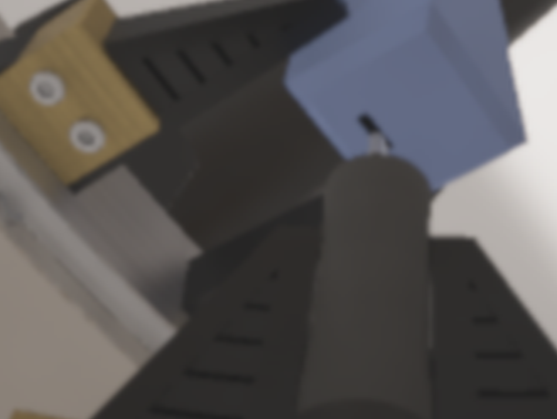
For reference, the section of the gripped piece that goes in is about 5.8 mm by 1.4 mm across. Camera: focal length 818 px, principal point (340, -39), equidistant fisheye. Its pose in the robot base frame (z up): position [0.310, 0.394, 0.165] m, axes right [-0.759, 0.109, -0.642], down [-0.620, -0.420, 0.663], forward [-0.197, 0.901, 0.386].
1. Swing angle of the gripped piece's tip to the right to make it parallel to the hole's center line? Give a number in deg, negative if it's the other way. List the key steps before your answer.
Tip at (381, 153)
30 mm back along its center line: (367, 372)
If it were straight, that would be at (367, 372)
The difference has a component of 0.0 px to the right
At about 12.7 px/mm, that's 0.0 / 12.7 = 0.0 mm
Its rear end leans asin(0.0 / 30) = 0° that way
=> 0
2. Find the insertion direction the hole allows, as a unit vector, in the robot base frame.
[0.00, 1.00, 0.05]
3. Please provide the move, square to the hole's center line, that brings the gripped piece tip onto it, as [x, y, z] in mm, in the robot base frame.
[-1.0, -0.1, 2.6]
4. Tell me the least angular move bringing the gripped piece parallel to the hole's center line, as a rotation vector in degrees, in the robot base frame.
[0, 0, 0]
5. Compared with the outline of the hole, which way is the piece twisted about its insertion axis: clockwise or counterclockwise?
It's twisted clockwise.
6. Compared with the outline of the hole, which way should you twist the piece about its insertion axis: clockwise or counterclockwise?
Twist it counterclockwise.
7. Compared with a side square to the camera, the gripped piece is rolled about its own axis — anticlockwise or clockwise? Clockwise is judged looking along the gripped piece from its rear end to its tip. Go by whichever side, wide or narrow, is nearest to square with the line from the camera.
anticlockwise
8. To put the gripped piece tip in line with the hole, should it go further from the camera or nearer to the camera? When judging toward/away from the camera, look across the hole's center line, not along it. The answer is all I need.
further
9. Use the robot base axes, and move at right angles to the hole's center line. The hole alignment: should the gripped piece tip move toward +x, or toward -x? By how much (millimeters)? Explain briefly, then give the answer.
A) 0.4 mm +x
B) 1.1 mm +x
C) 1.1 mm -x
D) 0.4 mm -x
Move to the right ≈ -0.8 mm, along [-0.78, 0.03, -0.62]
Move further from the camera ≈ 2.7 mm, along [-0.63, -0.04, 0.78]
x: -0.8 × -0.78 + 2.7 × -0.63 = -1.1 mm
=> C
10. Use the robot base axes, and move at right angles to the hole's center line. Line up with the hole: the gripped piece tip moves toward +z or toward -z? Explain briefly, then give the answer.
Move to the right ≈ -0.8 mm, along [-0.78, 0.03, -0.62]
Move further from the camera ≈ 2.7 mm, along [-0.63, -0.04, 0.78]
z: -0.8 × -0.62 + 2.7 × 0.78 = 2.6 mm
=> +z
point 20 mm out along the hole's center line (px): (366, 247)
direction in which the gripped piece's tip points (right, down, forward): [0.08, -0.39, 0.92]
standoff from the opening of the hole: 7.8 mm
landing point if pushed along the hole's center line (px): (383, 114)
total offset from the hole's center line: 2.8 mm
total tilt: 0 degrees
